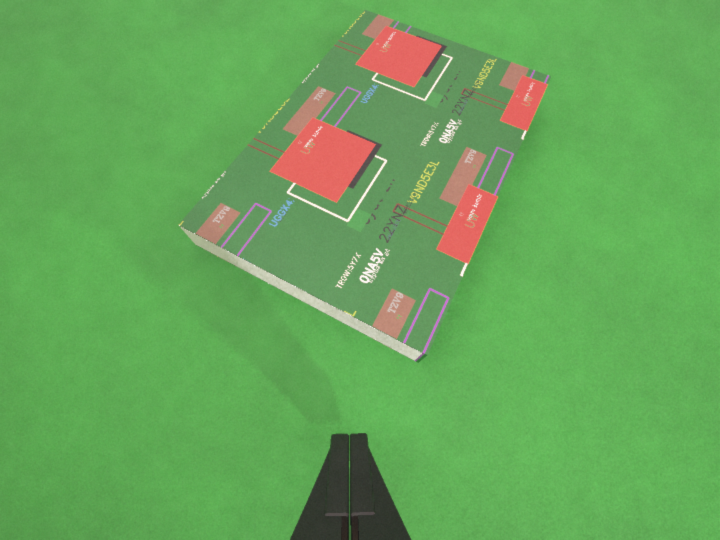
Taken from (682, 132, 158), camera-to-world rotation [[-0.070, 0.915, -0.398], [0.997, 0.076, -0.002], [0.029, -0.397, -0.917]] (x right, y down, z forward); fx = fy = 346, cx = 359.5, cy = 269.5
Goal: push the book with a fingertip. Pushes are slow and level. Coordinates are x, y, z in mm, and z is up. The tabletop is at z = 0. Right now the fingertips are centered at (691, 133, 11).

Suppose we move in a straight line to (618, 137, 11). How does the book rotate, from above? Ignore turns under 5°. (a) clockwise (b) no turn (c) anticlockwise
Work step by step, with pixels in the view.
The push goes from (349, 447) to (371, 271).
In the view, it goes mostly up.
The center of mass is at (386, 154).
The push's line passes through the center of mass.
Pushing up, through the center of mass, slides it with almost no turn.
Answer: b

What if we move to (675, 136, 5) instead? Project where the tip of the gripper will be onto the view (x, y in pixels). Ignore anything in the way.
(361, 402)

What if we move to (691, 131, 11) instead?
(345, 446)

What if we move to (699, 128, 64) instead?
(326, 504)
